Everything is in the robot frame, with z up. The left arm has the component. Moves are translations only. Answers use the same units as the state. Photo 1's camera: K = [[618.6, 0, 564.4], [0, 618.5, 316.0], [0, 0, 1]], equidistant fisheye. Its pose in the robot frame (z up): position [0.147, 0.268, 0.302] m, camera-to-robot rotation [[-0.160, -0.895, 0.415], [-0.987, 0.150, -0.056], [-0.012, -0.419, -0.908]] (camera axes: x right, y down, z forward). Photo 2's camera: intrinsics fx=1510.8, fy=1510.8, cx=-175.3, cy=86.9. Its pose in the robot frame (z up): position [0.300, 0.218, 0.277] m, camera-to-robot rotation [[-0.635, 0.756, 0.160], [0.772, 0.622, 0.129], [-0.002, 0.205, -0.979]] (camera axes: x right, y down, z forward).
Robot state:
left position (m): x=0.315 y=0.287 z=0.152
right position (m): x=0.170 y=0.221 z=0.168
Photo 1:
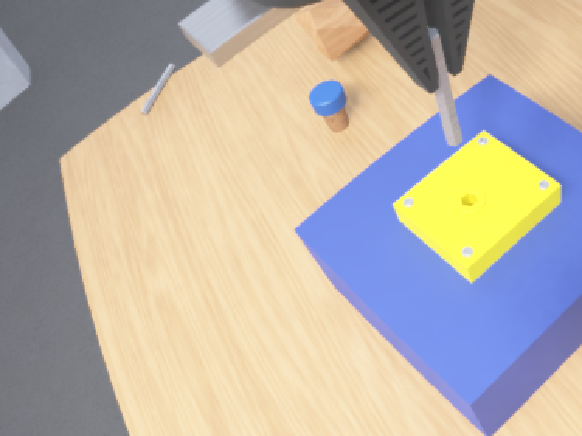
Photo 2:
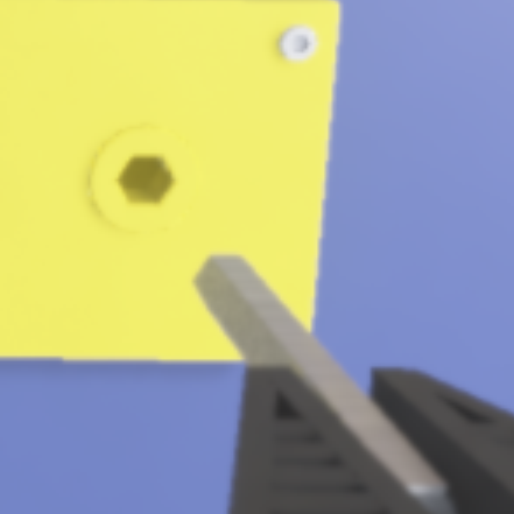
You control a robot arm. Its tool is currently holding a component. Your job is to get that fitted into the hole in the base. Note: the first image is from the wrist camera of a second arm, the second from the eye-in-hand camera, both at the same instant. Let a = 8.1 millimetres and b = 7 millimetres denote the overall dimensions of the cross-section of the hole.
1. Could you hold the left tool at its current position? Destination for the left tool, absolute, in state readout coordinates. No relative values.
x=0.315 y=0.287 z=0.152
